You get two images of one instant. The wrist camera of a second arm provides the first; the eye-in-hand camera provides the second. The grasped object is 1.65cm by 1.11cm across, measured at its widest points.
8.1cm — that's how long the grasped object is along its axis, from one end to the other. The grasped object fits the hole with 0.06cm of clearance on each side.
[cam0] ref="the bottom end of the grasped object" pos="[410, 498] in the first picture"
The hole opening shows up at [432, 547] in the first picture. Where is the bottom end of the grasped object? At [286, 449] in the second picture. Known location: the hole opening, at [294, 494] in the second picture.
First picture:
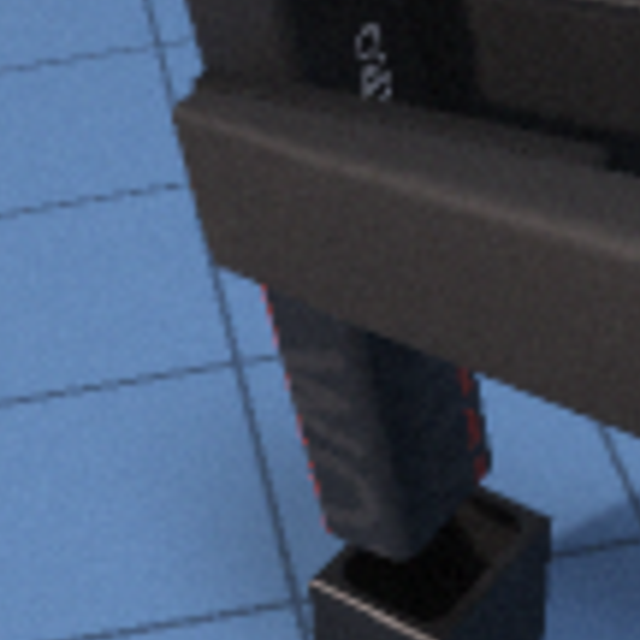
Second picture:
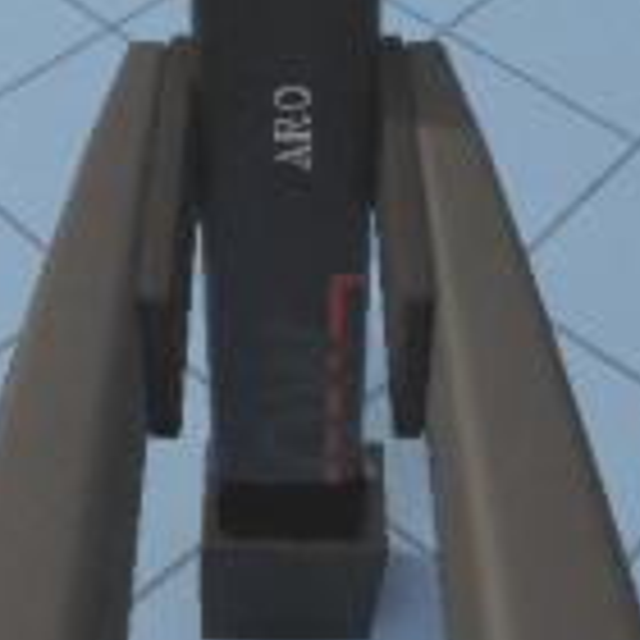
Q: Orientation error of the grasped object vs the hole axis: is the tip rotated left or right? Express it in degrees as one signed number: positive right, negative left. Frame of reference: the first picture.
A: 8
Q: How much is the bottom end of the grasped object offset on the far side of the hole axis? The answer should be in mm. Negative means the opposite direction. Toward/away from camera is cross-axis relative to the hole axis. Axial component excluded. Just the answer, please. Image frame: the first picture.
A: 0.1
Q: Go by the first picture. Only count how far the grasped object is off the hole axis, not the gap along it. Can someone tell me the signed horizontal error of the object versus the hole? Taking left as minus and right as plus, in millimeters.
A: -2.2 mm
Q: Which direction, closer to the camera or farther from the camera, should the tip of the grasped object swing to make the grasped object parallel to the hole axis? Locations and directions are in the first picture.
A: Farther
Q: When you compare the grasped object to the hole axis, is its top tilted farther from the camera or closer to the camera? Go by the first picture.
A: Farther
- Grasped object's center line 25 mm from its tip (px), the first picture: [367, 299]
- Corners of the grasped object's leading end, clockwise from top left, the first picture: [413, 439], [491, 465], [407, 563], [327, 532]
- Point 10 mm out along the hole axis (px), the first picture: [433, 477]
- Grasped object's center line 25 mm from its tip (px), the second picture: [286, 288]
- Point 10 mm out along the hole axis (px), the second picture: [298, 448]
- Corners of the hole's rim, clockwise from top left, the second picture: [219, 449], [368, 452], [372, 540], [216, 537]
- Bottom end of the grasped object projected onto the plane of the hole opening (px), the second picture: [284, 481]
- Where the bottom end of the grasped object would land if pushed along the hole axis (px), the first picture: [411, 546]
